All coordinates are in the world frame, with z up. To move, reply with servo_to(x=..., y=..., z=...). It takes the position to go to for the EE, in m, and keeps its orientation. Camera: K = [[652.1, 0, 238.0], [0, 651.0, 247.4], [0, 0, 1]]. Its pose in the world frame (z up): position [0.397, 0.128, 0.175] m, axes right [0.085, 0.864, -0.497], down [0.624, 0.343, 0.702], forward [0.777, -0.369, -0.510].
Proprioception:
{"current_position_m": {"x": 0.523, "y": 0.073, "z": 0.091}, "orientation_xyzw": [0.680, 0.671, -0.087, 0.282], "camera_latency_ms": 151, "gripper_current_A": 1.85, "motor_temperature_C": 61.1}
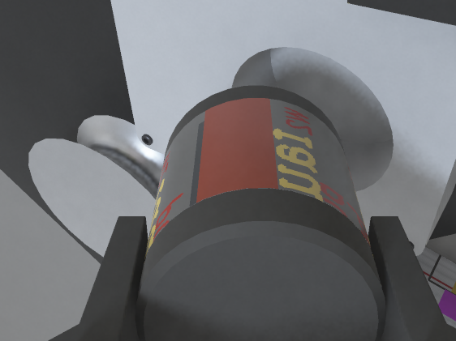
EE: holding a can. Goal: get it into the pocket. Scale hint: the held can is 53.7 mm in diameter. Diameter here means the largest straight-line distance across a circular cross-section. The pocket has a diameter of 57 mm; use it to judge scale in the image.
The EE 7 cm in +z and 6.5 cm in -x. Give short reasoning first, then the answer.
Now at {"x": 0.523, "y": 0.073, "z": 0.091}
Move by {"x": -0.065, "y": 0.000, "z": 0.070}
x: 0.523 - 0.065 = 0.458
y: 0.073 + 0.000 = 0.073
z: 0.091 + 0.070 = 0.161
Final answer: servo_to(x=0.458, y=0.073, z=0.161)
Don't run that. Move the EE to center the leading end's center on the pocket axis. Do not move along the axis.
servo_to(x=0.525, y=0.079, z=0.091)
